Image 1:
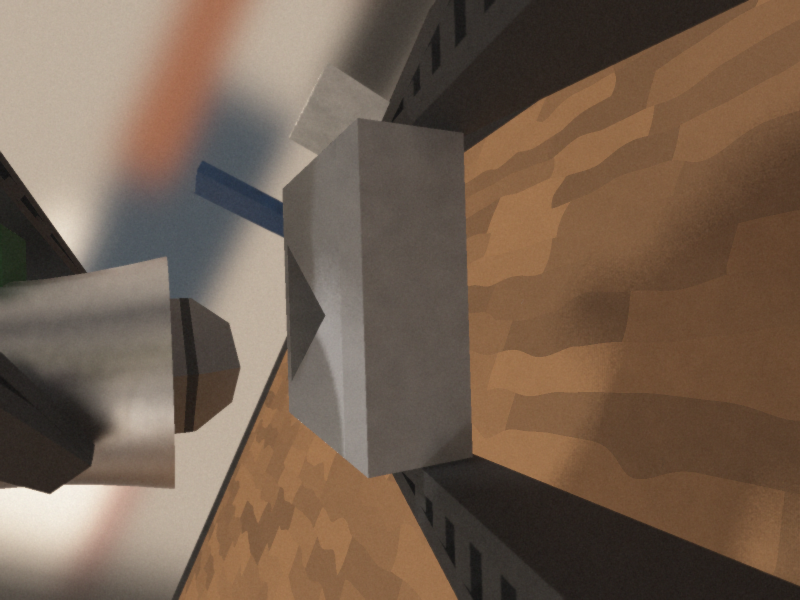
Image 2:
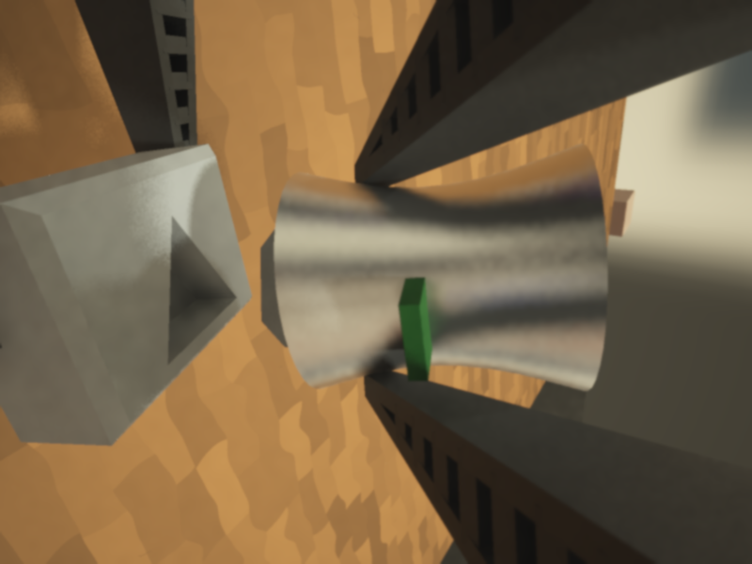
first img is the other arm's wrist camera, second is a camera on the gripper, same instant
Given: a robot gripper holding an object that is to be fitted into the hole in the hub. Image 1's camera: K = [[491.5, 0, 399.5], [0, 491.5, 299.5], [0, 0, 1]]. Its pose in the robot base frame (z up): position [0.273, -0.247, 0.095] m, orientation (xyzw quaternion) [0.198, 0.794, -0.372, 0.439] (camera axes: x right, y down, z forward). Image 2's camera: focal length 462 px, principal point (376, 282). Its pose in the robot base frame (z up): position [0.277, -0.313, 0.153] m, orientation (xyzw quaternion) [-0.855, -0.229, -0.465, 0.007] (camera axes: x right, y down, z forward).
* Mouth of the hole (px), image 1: (299, 313)
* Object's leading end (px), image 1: (233, 363)
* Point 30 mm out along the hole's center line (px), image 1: (90, 322)
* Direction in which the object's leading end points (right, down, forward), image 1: [0.90, -0.03, 0.44]
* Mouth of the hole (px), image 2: (195, 292)
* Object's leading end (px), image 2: (270, 285)
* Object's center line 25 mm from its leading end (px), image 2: (397, 279)
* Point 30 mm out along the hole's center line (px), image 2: (356, 285)
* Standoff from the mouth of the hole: 1.0 cm
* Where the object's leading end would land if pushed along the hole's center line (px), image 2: (221, 287)
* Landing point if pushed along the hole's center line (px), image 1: (296, 358)

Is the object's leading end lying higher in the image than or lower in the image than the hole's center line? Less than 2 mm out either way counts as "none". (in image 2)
none

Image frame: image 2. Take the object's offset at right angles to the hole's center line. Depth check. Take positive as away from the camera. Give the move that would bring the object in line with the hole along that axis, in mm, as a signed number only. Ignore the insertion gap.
-8

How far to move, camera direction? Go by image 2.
8 mm toward the camera.

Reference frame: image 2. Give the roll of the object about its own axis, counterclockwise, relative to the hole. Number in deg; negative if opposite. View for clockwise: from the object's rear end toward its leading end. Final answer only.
2

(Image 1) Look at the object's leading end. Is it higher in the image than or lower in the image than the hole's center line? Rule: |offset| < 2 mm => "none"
Lower

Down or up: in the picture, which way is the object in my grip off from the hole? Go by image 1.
down
